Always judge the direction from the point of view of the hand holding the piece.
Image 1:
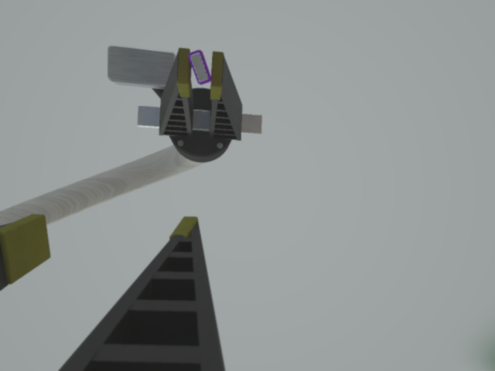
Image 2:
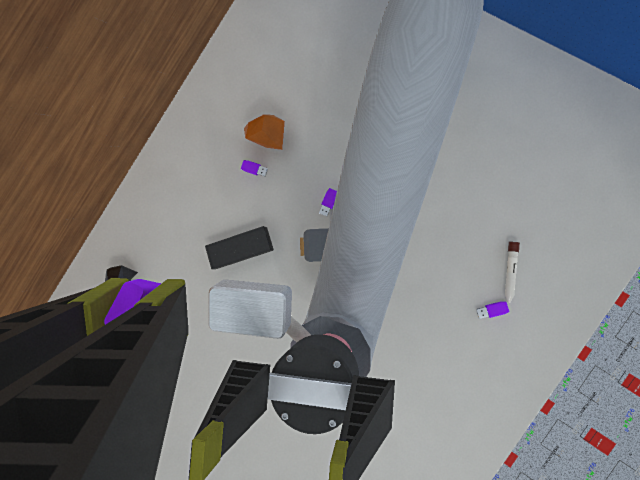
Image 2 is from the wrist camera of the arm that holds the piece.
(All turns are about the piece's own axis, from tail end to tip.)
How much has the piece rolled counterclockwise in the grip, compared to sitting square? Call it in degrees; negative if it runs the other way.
-23.2
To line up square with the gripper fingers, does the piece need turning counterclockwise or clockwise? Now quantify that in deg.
counterclockwise, 23.2°
